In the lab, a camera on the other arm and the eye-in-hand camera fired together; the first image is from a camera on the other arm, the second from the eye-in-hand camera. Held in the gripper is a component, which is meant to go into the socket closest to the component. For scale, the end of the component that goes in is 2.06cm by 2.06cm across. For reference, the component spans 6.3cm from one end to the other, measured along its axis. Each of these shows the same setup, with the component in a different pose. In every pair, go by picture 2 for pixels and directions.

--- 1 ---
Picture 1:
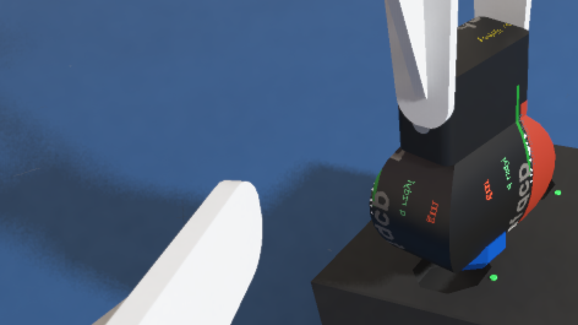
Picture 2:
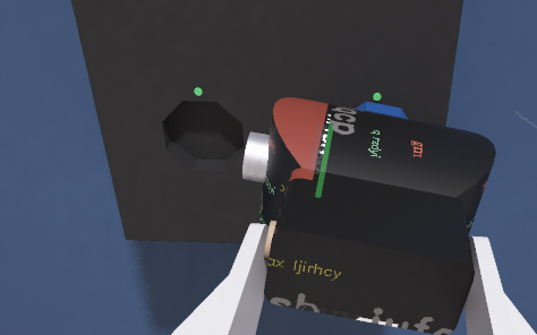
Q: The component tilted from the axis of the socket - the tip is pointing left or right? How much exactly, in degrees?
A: 2 degrees right

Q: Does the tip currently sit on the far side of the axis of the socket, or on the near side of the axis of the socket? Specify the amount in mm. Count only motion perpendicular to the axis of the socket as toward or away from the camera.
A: 5.8 mm to the near side
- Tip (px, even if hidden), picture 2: (375, 136)
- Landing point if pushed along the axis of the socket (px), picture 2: (374, 123)

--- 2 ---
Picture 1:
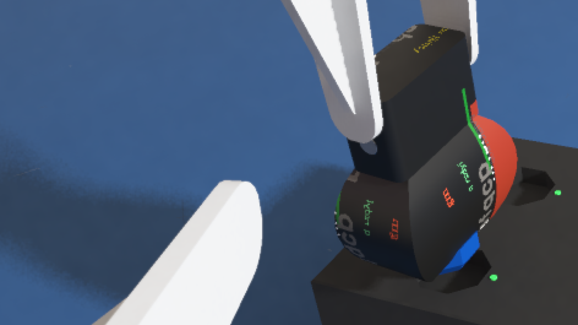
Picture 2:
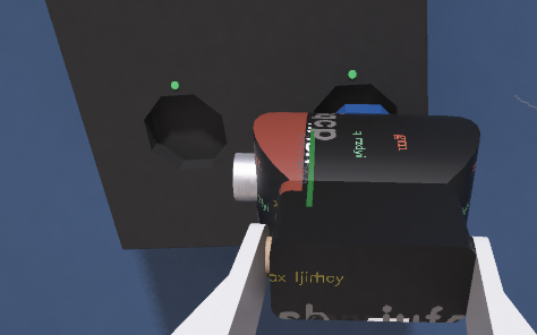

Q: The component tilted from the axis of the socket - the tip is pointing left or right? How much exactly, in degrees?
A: 4 degrees left

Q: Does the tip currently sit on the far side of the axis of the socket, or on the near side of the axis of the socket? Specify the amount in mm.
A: 1.0 mm to the far side
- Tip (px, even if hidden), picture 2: (360, 137)
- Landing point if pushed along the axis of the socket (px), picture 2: (361, 128)

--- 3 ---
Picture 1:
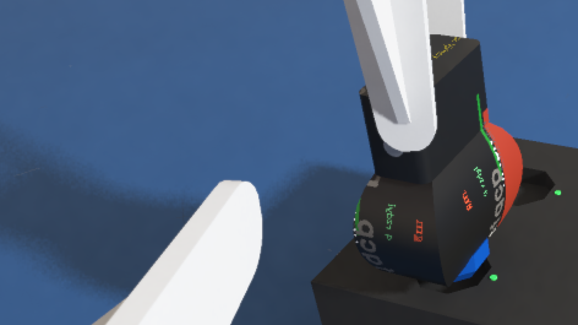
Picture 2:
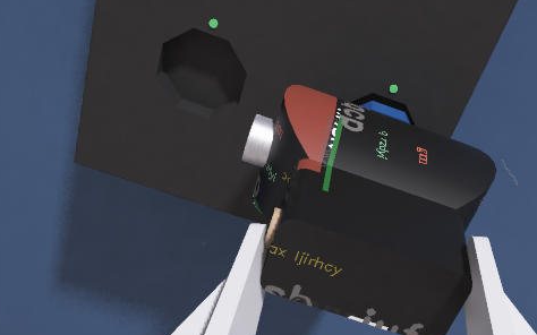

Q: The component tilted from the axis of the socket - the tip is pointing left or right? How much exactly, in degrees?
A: 0 degrees

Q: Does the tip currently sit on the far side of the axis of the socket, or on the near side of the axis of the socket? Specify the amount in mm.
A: 0.4 mm to the near side
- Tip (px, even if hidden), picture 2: (373, 136)
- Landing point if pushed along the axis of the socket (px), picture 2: (374, 134)

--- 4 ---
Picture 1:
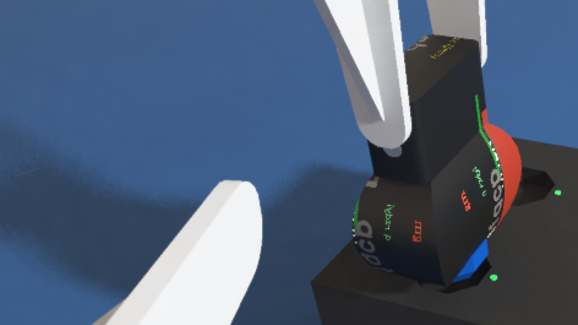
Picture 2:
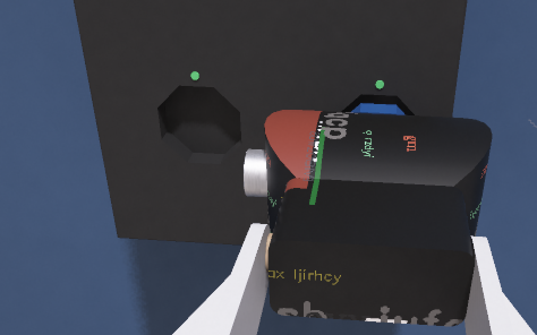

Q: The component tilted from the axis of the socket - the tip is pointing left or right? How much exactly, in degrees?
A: 0 degrees

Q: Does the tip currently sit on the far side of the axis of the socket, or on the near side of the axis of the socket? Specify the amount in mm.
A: 0.0 mm
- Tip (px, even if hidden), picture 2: (376, 136)
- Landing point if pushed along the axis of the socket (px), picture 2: (376, 135)

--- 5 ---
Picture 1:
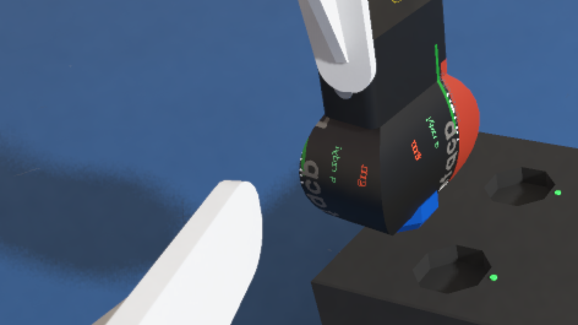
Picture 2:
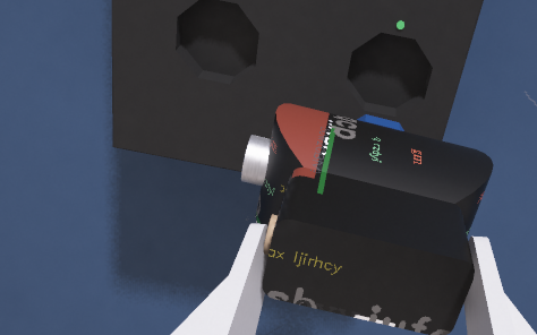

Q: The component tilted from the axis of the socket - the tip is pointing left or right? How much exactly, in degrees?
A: 1 degree left

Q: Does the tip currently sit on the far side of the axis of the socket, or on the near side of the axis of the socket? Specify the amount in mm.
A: 14.8 mm to the far side
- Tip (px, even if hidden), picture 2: (372, 151)
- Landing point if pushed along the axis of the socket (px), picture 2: (373, 127)
